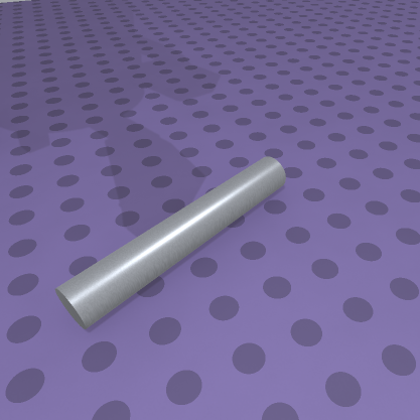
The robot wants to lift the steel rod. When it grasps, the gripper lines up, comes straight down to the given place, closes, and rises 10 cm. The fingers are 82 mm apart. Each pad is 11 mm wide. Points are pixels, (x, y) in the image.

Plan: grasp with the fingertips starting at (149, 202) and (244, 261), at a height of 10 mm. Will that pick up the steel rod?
Yes
